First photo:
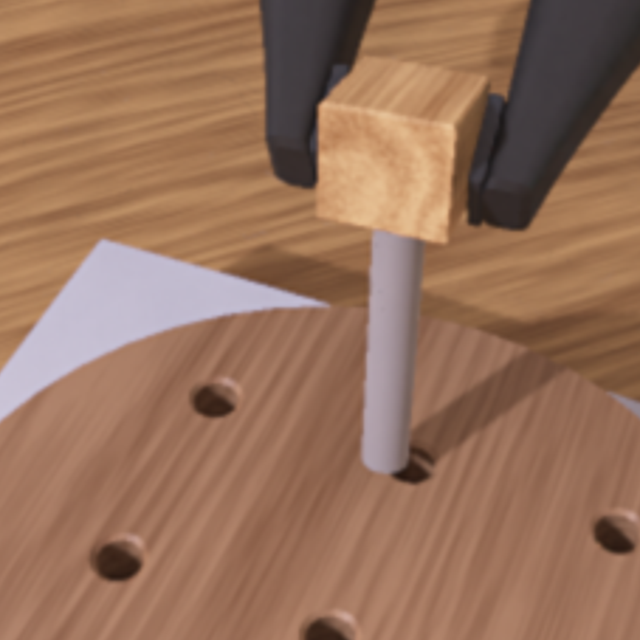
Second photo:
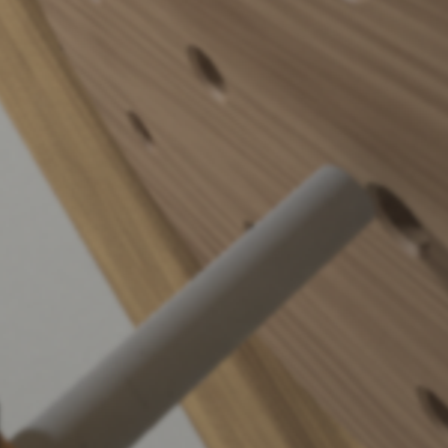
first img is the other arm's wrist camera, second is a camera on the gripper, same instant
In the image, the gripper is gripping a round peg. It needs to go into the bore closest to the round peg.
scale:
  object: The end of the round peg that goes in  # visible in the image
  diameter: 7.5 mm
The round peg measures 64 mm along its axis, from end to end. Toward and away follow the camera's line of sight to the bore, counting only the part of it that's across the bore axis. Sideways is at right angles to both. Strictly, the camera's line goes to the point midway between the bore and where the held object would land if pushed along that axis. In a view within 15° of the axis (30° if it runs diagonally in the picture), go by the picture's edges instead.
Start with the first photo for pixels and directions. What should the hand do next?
Swing the round peg's rear end 11 degrees to the near side, pivoting on its tip. Move the round peg 0.45 cm right and 0.23 cm to the far side. Then slide it straight in.
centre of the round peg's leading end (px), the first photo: (384, 457)
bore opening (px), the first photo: (412, 461)
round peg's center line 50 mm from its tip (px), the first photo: (402, 182)
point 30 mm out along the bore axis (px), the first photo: (426, 335)
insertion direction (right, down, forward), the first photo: [0.00, 0.58, 0.81]
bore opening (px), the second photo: (397, 220)
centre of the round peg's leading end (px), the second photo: (346, 194)
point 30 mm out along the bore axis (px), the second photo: (177, 376)
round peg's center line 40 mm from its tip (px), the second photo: (77, 437)
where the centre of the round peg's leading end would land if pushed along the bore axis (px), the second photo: (368, 179)
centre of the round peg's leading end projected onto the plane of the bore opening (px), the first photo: (383, 470)
